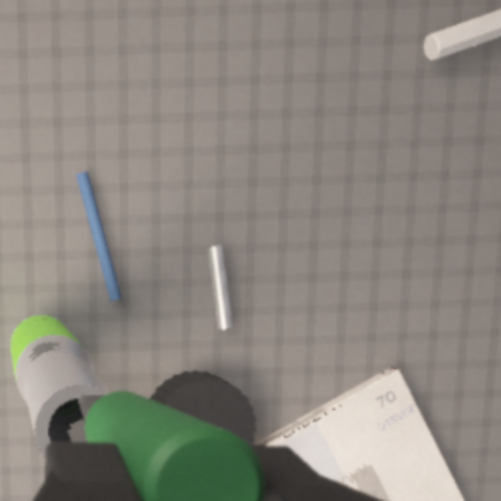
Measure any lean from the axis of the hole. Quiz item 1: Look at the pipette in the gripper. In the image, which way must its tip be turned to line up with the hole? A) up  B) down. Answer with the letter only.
A
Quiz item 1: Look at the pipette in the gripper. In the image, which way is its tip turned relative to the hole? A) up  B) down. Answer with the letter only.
B
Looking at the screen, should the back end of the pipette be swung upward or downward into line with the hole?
downward
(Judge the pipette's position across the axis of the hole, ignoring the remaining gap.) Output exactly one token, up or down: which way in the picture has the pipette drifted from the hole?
up
